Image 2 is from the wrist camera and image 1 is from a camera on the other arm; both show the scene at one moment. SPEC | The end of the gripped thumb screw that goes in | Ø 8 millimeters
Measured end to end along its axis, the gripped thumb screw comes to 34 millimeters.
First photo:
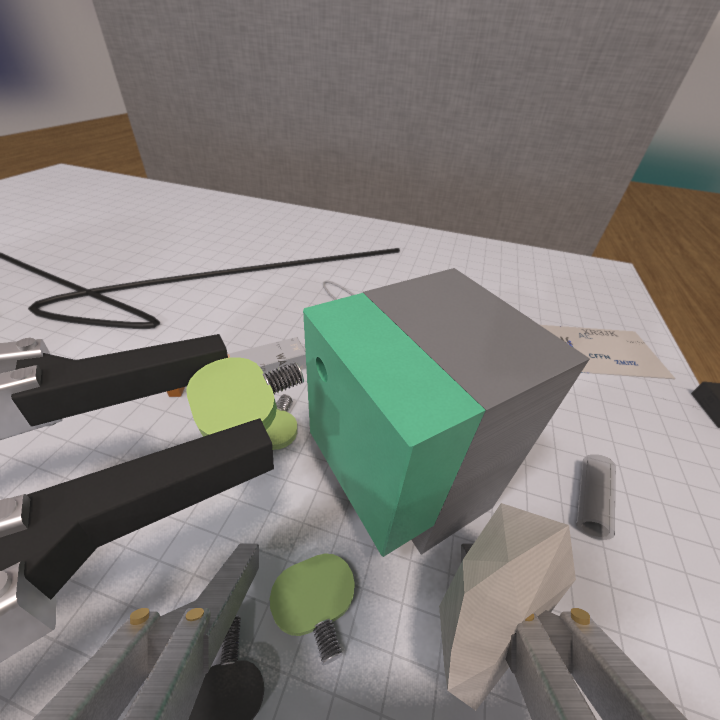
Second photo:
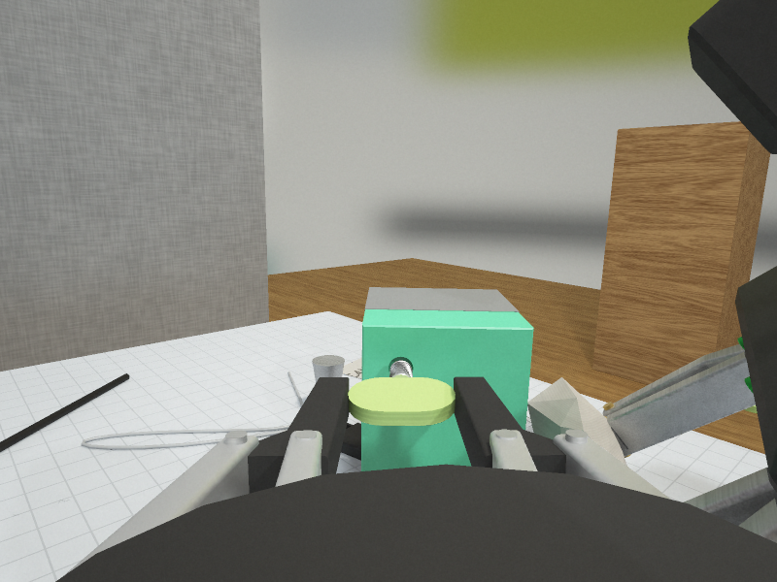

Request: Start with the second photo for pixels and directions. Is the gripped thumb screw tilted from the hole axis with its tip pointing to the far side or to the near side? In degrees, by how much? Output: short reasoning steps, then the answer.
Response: Tip at (401, 370)
30 mm back along its center line: (401, 412)
If it were straight, that would be at (402, 406)
The difference has a component of 5.8 px to the far side
At about 3.15 px/mm, that's 5.8 / 3.15 = 1.8 mm
Its back end leans asin(1.8 / 30) = 3° that way, so its tip points to the near side
=> Near side, 3°
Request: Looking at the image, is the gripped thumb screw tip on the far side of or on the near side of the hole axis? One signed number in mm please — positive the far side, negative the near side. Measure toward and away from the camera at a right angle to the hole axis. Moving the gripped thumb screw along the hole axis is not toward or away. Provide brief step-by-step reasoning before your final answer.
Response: The second photo: tip at (401, 370), hole at (400, 368)
The first photo: tip at (299, 372), hole at (321, 369)
Let g be the gap along the axis, d the offset away from the second photo's camera, and s the offset to the right in the second photo
s ≈ 0.1 mm
In the second photo it looks 0.6 mm out along the axis: 0.35 g + 0.94 d = 0.6
In the first photo it looks 7.1 mm out along the axis: 0.95 g + 0.21 d - 0.22 s = 7.1
Solving: g = 8.0 mm, d = -2.3 mm
=> -2.3
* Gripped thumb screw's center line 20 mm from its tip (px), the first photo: (239, 395)
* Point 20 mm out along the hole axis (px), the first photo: (264, 389)
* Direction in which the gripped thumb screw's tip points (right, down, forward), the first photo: [0.87, -0.34, 0.36]
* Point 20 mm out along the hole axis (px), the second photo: (401, 389)
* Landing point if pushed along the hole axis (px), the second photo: (400, 362)
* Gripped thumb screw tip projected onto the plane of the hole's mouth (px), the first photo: (321, 364)
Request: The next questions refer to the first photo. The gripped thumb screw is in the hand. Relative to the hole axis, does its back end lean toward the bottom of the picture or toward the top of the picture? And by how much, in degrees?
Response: Down, 2°
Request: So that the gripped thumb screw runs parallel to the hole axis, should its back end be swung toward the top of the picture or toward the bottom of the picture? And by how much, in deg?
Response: Up, 2°
